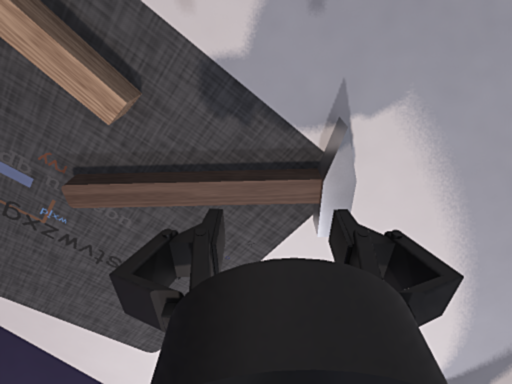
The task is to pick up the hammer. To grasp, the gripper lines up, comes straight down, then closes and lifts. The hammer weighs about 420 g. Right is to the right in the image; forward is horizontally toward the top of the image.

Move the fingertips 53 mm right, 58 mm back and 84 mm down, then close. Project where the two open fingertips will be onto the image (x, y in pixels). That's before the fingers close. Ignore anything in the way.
[297, 217] and [360, 217]

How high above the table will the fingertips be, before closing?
6 mm

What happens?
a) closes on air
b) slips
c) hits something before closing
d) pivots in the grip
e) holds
e
